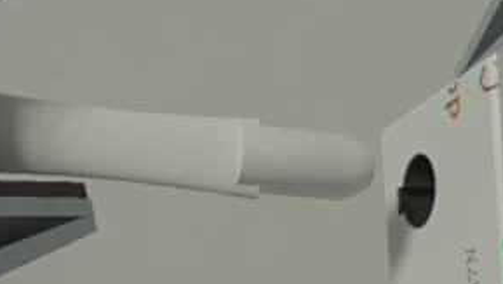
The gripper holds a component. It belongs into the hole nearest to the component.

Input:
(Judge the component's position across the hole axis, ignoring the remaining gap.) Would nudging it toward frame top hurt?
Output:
Yes
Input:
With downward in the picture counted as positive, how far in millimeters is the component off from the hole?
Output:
-3 mm
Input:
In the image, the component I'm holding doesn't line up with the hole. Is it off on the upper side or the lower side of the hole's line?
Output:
upper
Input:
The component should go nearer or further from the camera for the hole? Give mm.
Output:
Further, 2 mm.
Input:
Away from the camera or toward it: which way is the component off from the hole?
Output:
toward
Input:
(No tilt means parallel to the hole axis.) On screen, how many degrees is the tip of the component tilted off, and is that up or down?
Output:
5.3°, down
